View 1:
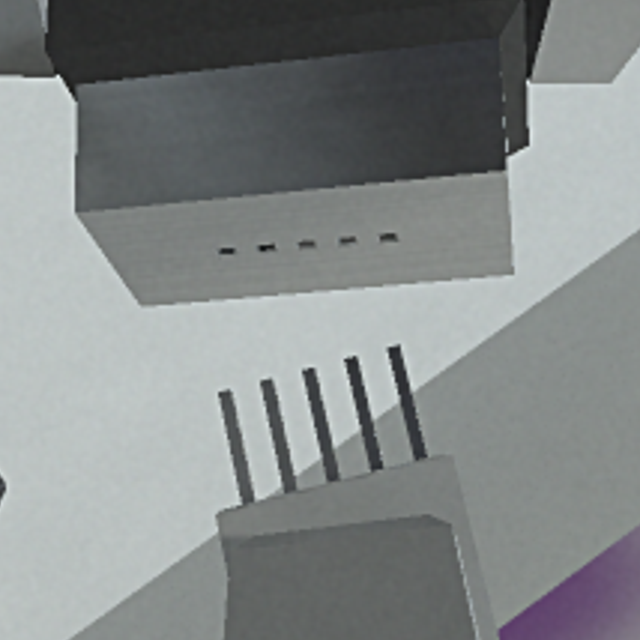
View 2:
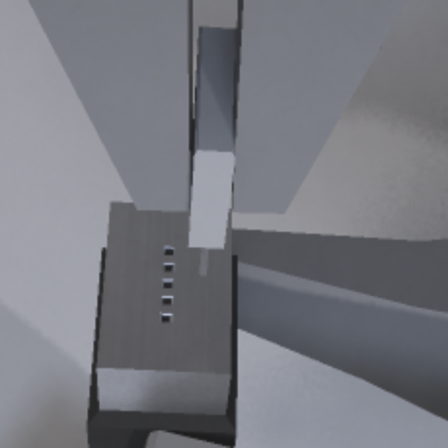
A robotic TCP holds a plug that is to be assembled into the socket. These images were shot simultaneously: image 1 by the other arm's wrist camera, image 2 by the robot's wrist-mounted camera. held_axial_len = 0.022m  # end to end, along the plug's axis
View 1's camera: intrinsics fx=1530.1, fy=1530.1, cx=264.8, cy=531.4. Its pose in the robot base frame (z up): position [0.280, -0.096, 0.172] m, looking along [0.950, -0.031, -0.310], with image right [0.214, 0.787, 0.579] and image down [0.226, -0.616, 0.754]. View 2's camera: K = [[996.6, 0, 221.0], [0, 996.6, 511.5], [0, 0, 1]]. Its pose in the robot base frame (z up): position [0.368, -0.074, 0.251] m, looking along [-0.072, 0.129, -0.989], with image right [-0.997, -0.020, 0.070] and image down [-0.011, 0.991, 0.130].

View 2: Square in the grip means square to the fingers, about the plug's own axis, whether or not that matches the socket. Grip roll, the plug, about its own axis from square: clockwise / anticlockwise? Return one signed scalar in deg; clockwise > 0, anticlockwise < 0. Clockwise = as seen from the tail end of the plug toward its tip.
0
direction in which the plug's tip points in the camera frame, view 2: [-0.07, 0.29, 0.95]
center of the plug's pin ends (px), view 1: [309, 370]
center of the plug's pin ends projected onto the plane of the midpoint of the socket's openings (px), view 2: [199, 289]
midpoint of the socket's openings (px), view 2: [167, 283]
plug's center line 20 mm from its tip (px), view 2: [215, 106]
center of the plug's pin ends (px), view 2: [204, 231]
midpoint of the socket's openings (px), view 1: [306, 245]
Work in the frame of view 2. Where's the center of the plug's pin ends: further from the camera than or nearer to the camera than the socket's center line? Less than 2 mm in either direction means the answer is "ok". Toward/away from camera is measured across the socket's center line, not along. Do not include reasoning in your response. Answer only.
ok
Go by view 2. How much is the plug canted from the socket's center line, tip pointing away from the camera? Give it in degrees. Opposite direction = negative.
11
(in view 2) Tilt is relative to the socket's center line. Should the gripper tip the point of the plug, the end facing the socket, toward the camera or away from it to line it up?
Toward the camera
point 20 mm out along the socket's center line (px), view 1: [313, 559]
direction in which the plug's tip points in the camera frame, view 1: [-0.20, -0.94, 0.26]
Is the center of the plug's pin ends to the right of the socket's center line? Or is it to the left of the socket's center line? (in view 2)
right
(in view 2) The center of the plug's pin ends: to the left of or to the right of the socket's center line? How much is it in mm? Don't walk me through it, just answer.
right, 3.8 mm
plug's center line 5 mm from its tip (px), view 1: [327, 450]
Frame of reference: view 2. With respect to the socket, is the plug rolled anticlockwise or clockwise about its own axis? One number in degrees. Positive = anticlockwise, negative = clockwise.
0
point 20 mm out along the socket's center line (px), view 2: [172, 150]
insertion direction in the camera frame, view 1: [-0.02, -0.97, 0.23]
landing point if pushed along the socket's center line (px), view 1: [305, 219]
